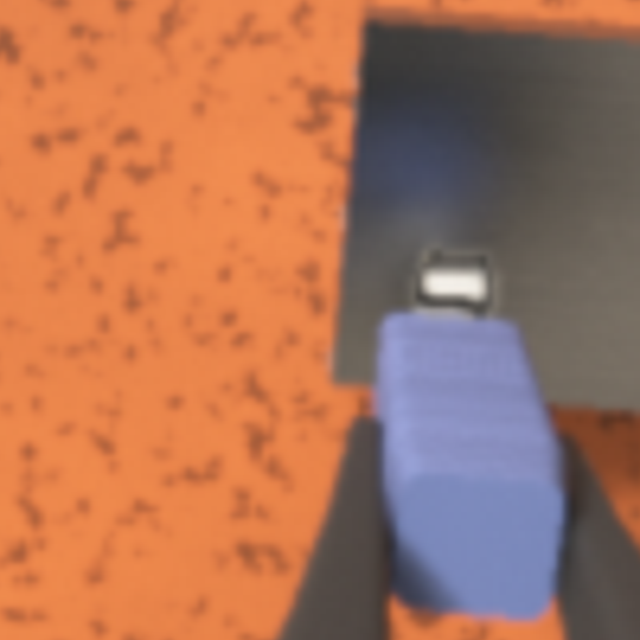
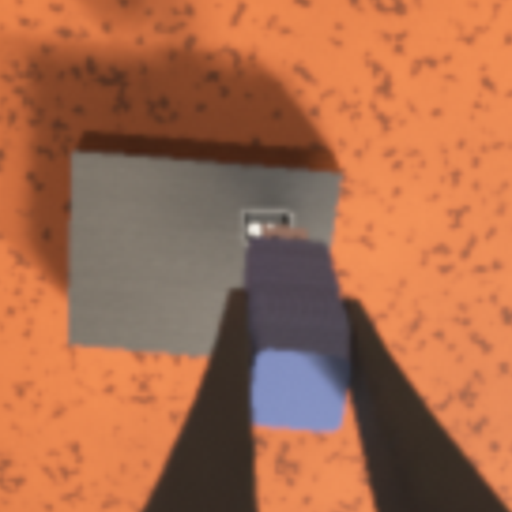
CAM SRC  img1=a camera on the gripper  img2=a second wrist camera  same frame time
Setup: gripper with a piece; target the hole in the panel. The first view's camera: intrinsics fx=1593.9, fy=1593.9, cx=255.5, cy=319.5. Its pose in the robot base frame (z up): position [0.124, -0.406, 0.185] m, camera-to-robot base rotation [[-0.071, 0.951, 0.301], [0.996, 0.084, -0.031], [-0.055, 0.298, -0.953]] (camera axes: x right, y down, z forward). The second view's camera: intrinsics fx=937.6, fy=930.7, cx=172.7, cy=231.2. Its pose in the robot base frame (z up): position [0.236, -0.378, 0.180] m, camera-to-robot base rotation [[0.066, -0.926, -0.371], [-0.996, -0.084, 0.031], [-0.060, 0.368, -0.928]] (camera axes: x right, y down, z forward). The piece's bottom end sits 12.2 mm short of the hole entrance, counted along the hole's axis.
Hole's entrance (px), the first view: [454, 287]
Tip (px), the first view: [440, 340]
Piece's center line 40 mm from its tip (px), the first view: [467, 496]
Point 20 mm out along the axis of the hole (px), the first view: [467, 343]
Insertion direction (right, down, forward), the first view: [0.06, -0.30, 0.95]
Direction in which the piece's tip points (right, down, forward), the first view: [0.06, -0.30, 0.95]
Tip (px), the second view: [281, 245]
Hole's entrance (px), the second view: [266, 231]
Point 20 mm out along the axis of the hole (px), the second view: [270, 274]
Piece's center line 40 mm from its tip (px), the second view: [295, 356]
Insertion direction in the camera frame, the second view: [0.06, -0.37, 0.93]
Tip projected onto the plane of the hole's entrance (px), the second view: [278, 220]
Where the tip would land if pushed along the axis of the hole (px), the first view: [434, 306]
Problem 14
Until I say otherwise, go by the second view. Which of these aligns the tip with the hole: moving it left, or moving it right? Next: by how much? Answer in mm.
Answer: Left, 2 mm
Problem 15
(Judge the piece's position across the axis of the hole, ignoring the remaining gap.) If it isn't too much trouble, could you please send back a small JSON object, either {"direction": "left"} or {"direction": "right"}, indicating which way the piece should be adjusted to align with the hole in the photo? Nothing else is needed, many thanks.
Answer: {"direction": "left"}
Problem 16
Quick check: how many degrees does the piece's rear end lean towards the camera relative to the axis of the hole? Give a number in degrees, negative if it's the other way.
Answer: 0
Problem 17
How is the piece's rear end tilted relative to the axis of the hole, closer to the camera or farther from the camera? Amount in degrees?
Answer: 0°
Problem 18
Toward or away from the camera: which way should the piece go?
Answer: Away from the camera
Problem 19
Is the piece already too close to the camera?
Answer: Yes
